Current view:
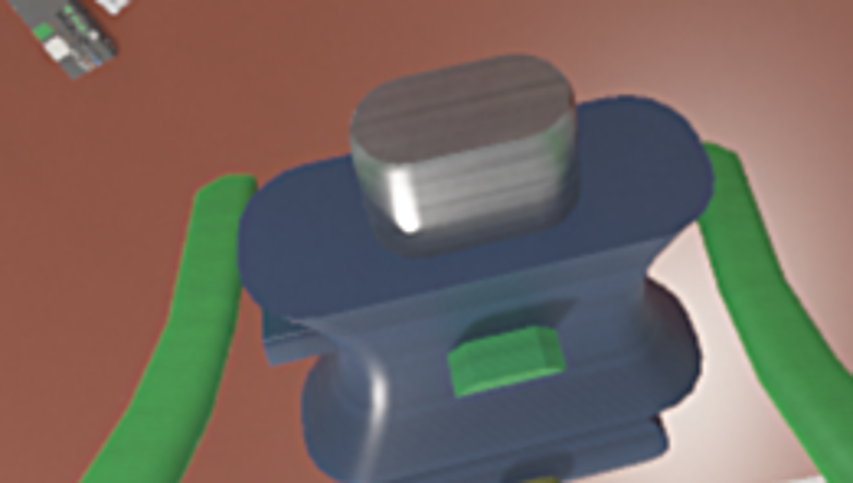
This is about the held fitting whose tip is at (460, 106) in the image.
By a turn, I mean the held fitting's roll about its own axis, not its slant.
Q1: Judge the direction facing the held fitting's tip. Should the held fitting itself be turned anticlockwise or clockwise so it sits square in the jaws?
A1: Clockwise

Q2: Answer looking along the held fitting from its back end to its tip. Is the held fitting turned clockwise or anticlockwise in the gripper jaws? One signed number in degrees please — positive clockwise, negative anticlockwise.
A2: 8

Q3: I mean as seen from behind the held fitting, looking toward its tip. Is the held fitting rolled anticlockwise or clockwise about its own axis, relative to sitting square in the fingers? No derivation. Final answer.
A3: Clockwise

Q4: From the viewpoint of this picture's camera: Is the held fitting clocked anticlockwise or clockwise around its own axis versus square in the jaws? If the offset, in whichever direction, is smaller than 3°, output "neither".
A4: Anticlockwise
